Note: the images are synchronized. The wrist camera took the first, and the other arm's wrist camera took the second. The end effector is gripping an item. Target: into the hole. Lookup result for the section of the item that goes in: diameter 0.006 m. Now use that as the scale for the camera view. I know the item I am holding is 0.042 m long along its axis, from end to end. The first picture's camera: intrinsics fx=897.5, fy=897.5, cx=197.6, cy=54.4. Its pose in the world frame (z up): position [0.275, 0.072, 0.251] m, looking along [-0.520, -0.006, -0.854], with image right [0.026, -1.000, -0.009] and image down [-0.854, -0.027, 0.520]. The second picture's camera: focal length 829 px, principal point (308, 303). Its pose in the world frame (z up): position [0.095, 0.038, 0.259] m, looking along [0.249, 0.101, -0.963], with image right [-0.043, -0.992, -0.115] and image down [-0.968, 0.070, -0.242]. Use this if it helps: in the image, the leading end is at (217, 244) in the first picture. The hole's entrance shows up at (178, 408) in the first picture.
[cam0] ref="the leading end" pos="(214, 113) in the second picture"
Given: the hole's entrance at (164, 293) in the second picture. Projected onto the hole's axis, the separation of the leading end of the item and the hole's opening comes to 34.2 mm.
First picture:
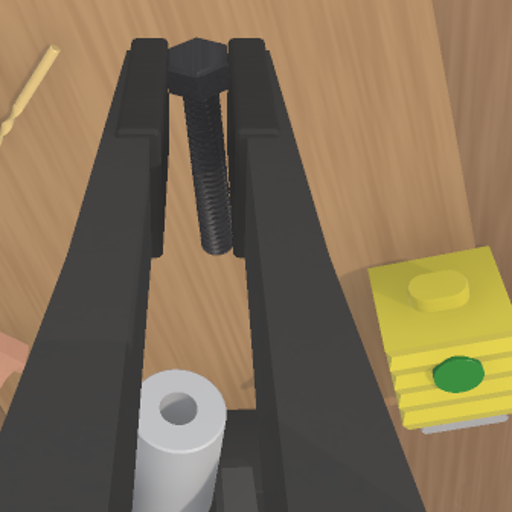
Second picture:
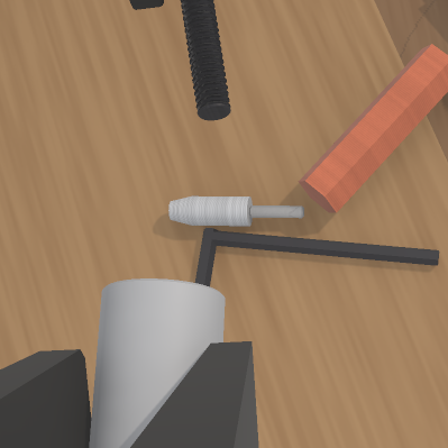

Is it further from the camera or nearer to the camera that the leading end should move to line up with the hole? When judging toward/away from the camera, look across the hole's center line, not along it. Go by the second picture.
nearer
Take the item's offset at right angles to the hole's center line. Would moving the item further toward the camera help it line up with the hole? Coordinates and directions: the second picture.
Yes
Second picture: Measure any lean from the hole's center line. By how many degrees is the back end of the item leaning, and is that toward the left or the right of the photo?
10.8°, toward the left.
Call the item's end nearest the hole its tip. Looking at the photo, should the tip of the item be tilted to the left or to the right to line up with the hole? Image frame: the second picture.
To the left.
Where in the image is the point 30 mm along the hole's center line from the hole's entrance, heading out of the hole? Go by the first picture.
(192, 297)
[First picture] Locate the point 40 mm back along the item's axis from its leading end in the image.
(197, 62)
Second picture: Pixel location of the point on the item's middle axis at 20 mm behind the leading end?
(198, 9)
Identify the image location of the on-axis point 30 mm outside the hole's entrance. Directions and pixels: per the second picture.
(175, 112)
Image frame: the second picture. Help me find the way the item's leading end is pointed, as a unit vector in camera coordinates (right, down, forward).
[0.16, 0.97, -0.20]
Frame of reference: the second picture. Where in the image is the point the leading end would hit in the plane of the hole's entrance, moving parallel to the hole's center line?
(204, 307)
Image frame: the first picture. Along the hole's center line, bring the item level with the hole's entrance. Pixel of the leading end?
(200, 370)
